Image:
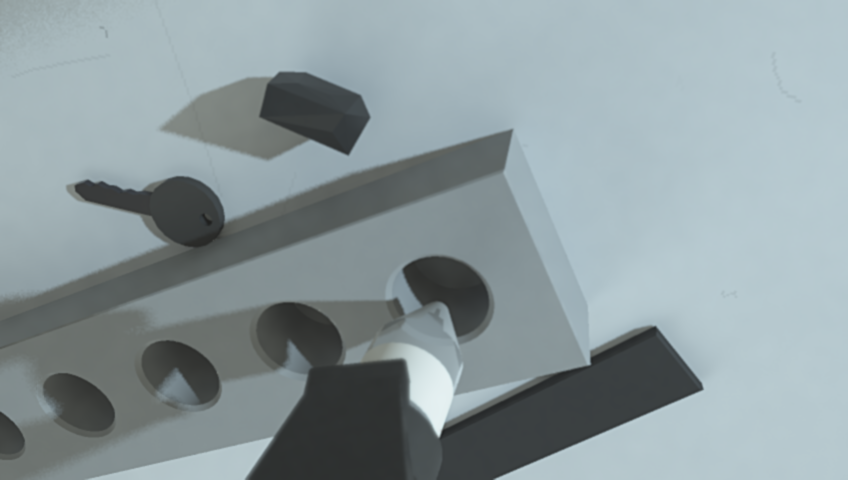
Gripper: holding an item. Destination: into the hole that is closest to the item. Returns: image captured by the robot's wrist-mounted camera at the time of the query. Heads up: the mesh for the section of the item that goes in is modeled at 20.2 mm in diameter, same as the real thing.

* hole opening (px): x=439, y=301
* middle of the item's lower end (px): x=438, y=310
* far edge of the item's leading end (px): x=435, y=318
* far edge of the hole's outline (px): x=428, y=339
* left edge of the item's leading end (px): x=428, y=307
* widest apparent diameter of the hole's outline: 100 px
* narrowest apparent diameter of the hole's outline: 81 px
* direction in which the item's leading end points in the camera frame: [0.27, -0.46, 0.85]
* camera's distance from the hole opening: 16.1 cm
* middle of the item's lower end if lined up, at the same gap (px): x=437, y=307
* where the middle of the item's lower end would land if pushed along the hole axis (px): x=439, y=305
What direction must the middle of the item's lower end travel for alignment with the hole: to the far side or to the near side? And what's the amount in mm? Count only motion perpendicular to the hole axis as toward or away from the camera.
near side, 0.9 mm
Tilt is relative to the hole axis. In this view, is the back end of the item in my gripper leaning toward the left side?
Yes
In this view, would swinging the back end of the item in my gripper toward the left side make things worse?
Yes
